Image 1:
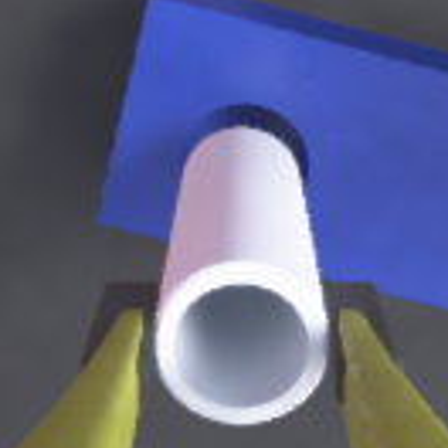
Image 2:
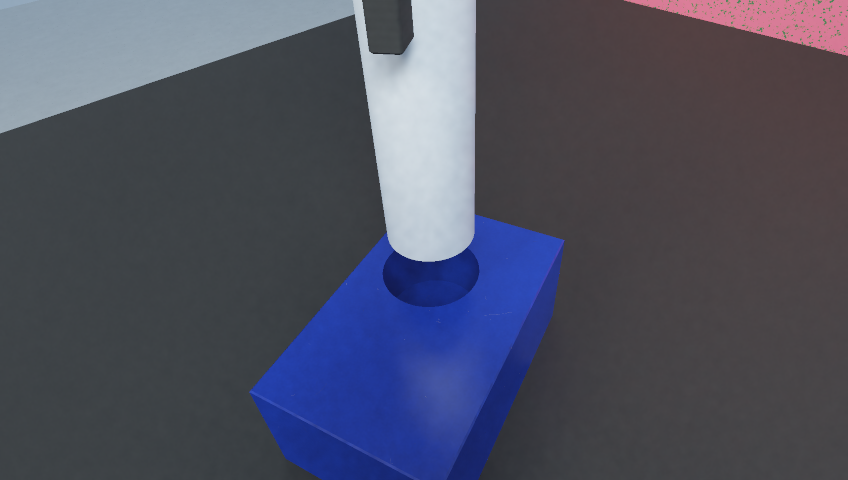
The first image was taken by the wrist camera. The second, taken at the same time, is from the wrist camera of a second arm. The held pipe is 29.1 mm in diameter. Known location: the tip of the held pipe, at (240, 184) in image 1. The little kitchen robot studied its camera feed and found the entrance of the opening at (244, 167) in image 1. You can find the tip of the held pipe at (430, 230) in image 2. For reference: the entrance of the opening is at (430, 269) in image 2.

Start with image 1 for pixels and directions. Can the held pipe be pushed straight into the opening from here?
Yes. It's lined up and straight, so guide it straight in.
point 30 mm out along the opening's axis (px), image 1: (244, 203)
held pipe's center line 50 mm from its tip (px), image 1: (240, 258)
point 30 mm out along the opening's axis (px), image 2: (425, 204)
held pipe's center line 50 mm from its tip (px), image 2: (421, 92)
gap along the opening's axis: 18.0 mm
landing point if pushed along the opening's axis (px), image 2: (433, 268)
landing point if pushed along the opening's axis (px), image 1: (240, 164)
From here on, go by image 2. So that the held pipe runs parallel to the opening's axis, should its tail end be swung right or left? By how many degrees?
0°
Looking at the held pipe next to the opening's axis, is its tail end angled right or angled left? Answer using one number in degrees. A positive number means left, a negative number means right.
0
